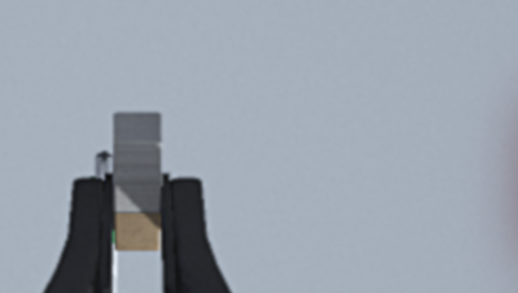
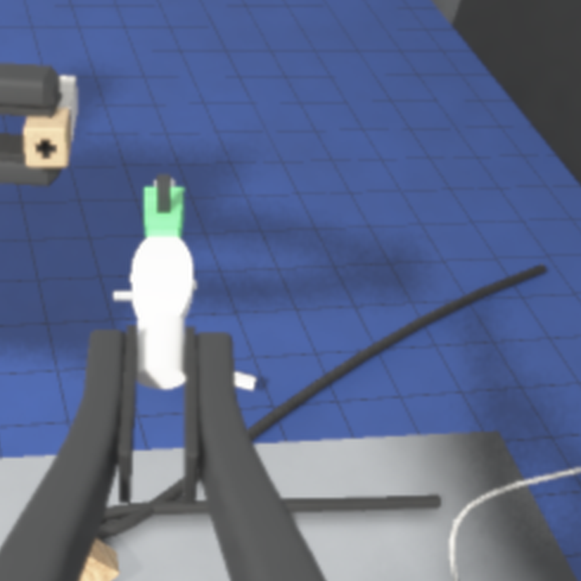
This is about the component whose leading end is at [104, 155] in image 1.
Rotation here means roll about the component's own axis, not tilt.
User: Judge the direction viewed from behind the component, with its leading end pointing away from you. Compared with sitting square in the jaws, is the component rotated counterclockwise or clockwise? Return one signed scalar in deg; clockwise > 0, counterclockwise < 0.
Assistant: -1
